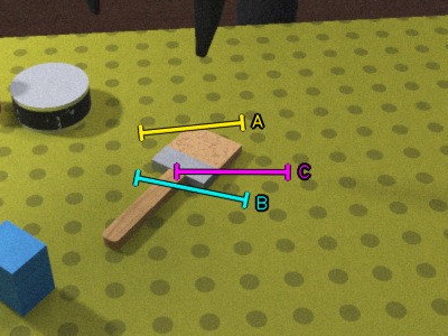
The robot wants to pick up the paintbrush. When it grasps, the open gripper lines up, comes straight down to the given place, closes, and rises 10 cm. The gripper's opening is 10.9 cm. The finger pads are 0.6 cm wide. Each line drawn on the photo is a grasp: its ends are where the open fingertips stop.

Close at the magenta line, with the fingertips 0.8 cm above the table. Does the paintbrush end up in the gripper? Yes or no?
No
